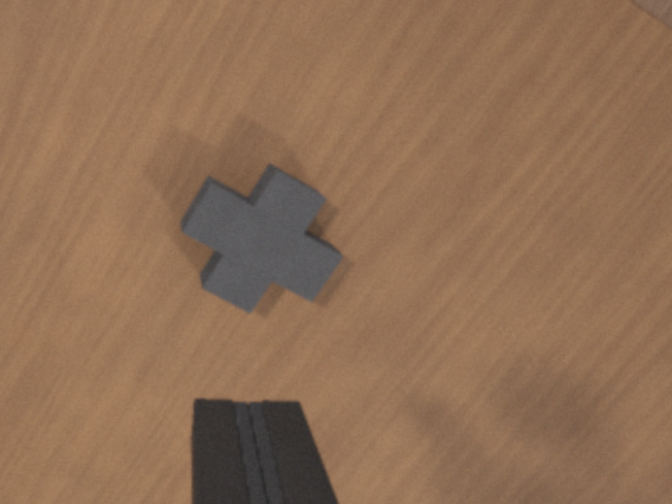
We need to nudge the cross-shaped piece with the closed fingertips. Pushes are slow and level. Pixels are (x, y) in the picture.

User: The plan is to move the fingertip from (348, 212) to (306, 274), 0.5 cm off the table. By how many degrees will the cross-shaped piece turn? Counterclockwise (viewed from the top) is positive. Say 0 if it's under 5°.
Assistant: -34

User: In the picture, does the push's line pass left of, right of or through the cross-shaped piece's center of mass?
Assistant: Right of it
